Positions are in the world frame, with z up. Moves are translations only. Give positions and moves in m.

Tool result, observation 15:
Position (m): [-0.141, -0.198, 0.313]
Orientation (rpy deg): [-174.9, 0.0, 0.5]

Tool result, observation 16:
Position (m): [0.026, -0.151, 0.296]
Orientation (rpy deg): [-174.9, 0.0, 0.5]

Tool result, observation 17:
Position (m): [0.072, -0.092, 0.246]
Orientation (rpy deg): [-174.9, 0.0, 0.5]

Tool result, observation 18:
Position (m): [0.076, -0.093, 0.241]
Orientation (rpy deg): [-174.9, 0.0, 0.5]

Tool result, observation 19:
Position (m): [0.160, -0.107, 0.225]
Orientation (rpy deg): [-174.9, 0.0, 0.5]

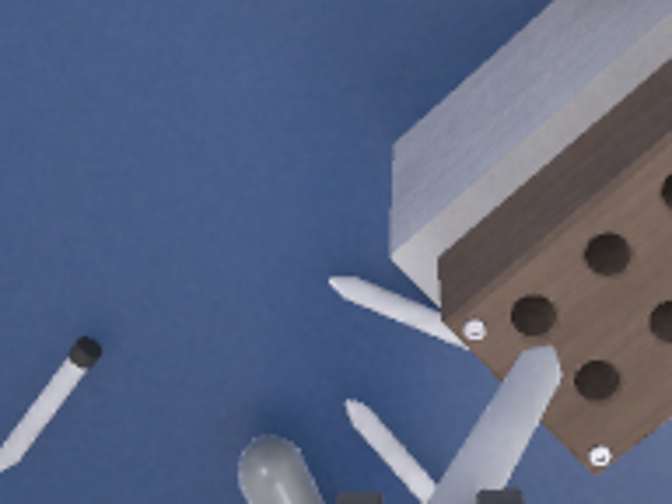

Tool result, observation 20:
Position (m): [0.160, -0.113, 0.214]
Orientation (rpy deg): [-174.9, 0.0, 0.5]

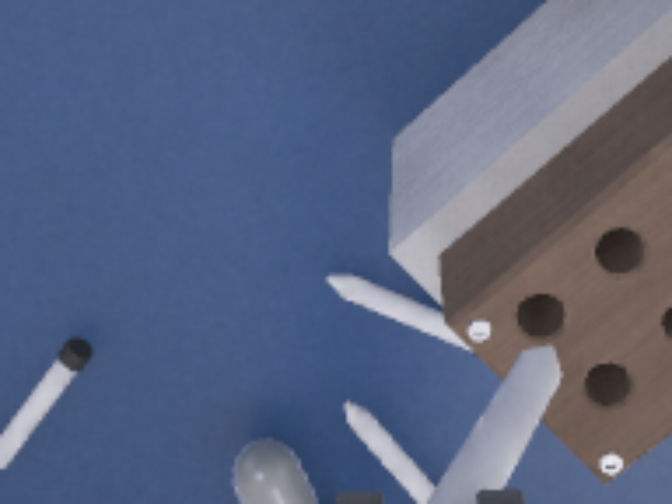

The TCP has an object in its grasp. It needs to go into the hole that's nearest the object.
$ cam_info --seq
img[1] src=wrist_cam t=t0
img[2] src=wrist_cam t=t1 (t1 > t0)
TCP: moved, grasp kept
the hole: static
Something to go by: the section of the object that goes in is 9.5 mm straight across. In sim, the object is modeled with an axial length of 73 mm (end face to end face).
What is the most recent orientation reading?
[-174.9, 0.0, 0.5]
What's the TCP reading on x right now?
0.160 m
